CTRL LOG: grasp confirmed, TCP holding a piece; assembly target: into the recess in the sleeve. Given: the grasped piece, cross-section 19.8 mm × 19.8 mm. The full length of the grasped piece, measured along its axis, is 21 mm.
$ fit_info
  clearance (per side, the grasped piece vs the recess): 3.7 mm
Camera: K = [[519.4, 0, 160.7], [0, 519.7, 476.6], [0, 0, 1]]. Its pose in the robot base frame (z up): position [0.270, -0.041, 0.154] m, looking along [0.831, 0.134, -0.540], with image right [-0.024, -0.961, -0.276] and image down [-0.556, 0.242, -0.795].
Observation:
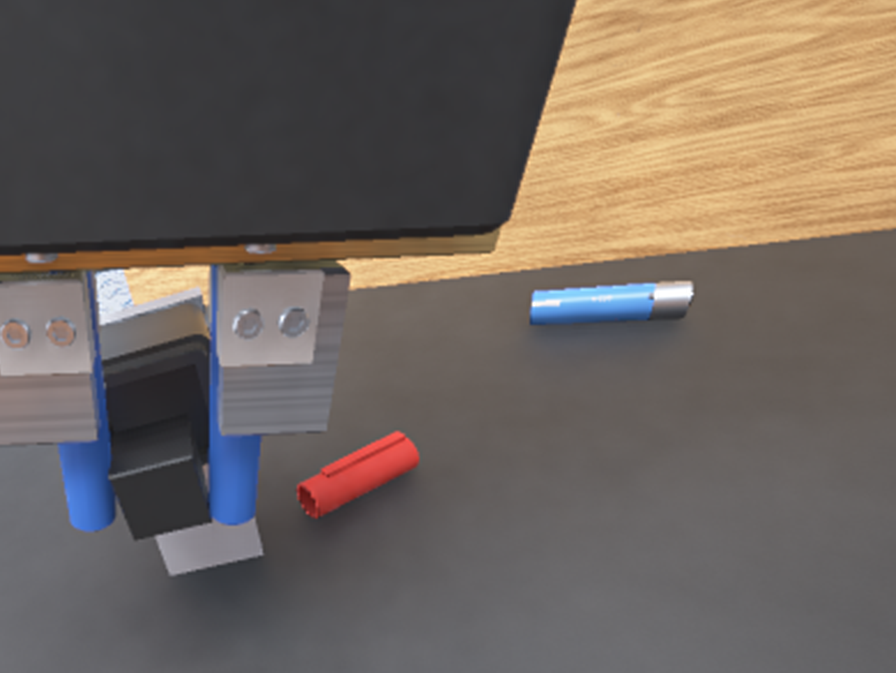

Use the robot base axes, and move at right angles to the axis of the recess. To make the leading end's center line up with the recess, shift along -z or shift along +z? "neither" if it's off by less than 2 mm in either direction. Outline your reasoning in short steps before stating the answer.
Move right ≈ 0.0 mm, along [0.00, -0.97, -0.24]
Move farther from the camera ≈ -5.6 mm, along [0.00, 0.24, -0.97]
z: 0.0 × -0.24 + -5.6 × -0.97 = 5.4 mm
=> +z
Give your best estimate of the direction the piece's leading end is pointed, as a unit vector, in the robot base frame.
[1.00, 0.00, 0.00]
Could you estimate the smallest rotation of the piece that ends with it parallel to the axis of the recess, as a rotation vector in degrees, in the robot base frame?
[0, 0, 0]
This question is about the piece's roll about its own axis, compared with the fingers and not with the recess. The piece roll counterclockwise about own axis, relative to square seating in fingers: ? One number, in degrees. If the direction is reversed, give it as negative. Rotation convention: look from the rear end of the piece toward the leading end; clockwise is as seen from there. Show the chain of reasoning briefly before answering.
Across its leading end, its midline runs from [126, 462] to [194, 445]
Square in the fingers, that would run from [124, 455] to [195, 452]
So it's rolled about 14° counterclockwise
=> 14
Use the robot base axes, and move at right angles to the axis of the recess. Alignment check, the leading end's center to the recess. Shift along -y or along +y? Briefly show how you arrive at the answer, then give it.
Move right ≈ 0.0 mm, along [0.00, -0.97, -0.24]
Move farther from the camera ≈ -5.6 mm, along [0.00, 0.24, -0.97]
y: 0.0 × -0.97 + -5.6 × 0.24 = -1.3 mm
=> -y
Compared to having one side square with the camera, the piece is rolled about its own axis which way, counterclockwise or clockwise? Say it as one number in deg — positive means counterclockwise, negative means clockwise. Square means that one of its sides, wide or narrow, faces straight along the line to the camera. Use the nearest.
14
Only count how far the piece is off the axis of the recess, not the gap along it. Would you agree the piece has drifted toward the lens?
No
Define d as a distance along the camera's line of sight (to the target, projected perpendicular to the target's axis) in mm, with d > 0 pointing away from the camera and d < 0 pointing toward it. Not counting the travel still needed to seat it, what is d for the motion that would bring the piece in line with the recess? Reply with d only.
-5.6
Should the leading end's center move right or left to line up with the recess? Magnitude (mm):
0.0 mm
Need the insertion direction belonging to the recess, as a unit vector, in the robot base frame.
[1.00, 0.00, 0.00]
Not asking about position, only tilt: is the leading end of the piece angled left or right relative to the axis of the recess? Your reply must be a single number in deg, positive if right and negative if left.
0
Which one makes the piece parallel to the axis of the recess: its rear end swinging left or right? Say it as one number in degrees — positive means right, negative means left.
0
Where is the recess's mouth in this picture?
[158, 422]
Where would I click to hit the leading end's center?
[160, 454]
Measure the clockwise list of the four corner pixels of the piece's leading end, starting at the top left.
[115, 433], [185, 414], [202, 473], [137, 490]
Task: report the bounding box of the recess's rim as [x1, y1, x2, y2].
[94, 363, 218, 474]
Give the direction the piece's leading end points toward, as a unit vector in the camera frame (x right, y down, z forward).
[-0.02, -0.56, 0.83]
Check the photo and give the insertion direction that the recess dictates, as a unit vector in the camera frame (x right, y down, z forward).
[-0.02, -0.56, 0.83]
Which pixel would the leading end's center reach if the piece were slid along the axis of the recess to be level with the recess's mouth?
[159, 440]
